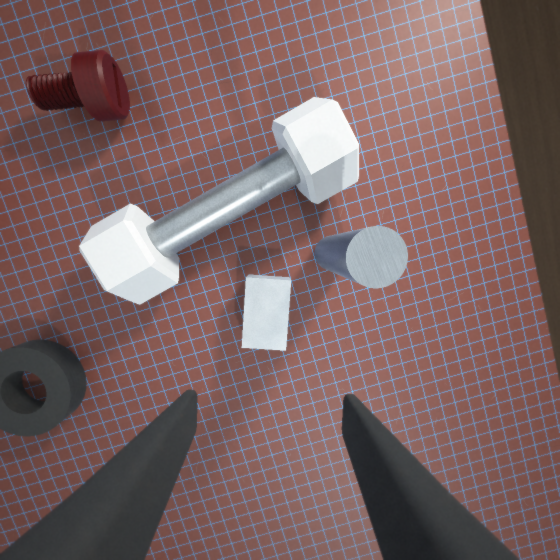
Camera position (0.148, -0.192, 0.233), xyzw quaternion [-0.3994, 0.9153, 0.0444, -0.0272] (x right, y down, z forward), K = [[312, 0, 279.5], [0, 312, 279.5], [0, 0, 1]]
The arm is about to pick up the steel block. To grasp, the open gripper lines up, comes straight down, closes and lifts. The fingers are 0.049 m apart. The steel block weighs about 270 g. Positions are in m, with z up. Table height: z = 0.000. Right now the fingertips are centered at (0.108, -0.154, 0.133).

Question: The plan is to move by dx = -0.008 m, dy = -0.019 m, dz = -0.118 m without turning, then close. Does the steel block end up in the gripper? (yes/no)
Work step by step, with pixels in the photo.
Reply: Open fingertips: (265, 314) and (334, 316)
Their height above the table: 0.014 m
Way in: a finger hits the steel block at (264, 308).
Answer: no

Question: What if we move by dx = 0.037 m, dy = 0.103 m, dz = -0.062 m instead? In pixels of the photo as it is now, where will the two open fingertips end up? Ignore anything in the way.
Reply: (41, 427) and (132, 430)

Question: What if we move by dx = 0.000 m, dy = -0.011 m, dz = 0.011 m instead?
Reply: (213, 406) and (377, 410)

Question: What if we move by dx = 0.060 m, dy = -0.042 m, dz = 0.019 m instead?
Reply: (130, 174) and (325, 181)

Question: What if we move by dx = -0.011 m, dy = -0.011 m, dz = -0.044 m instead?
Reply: (252, 363) and (354, 366)

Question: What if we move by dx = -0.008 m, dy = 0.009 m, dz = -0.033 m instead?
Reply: (213, 398) and (323, 401)

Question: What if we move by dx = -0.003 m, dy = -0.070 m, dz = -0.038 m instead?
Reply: (336, 267) and (445, 270)

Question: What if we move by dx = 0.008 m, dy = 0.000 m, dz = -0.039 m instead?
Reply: (205, 353) and (312, 356)

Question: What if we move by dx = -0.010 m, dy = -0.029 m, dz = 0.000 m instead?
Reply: (280, 375) and (425, 379)
